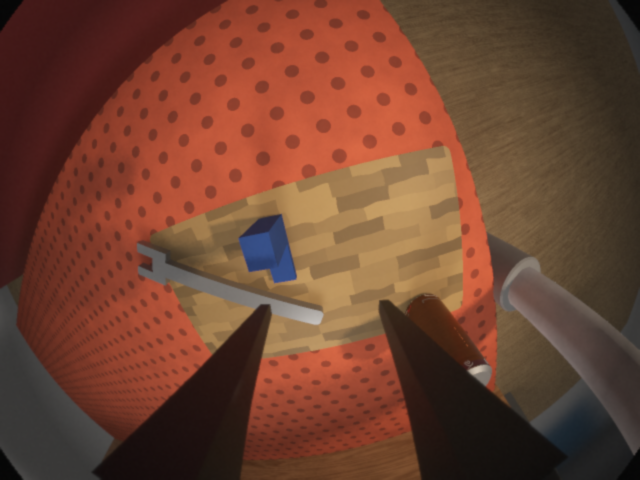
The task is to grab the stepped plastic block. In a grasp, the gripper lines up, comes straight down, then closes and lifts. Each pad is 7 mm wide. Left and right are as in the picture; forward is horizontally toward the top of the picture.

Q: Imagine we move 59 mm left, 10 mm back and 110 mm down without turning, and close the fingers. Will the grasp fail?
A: No.
